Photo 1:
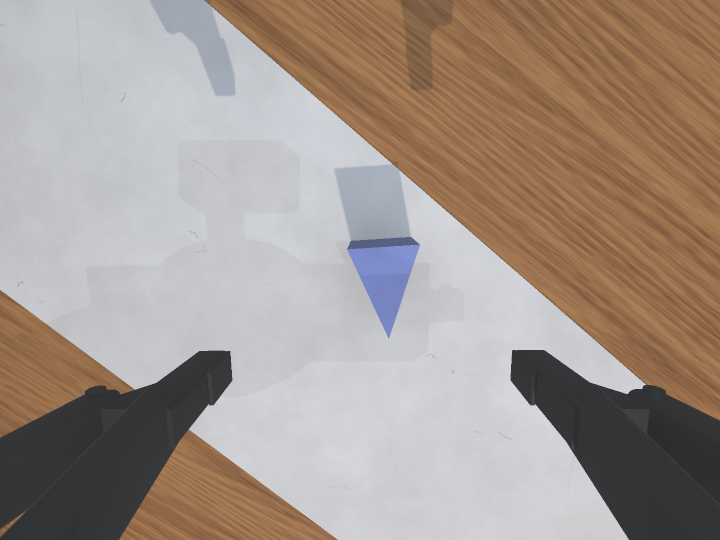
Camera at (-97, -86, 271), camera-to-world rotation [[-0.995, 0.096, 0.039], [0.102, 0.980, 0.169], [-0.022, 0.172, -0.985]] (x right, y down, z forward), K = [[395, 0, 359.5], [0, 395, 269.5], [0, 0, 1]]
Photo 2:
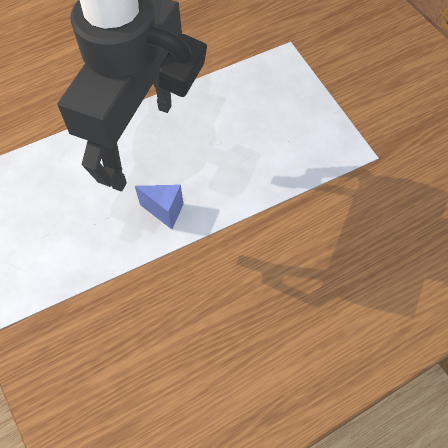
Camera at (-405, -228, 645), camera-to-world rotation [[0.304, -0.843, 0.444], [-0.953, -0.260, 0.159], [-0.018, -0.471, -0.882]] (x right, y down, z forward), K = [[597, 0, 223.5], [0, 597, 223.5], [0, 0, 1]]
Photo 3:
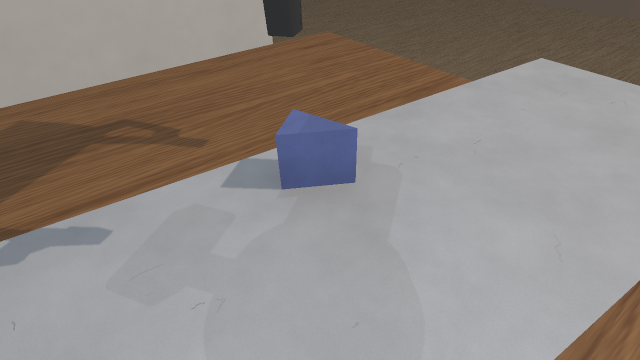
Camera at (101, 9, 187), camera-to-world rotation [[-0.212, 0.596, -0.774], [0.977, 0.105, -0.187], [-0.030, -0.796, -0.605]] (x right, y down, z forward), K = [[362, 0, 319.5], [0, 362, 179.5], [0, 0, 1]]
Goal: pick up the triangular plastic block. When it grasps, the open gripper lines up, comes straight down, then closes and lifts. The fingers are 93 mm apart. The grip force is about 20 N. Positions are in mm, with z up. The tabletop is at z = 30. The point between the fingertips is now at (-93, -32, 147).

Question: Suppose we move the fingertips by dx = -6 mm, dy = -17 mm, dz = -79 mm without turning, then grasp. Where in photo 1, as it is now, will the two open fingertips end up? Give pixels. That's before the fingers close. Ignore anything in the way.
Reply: (289, 272) and (468, 271)

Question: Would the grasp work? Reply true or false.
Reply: true

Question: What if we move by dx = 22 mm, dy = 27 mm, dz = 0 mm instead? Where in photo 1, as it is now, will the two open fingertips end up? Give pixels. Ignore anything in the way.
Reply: (181, 444) and (448, 444)

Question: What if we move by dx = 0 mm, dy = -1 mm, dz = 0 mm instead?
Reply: (231, 361) and (510, 360)
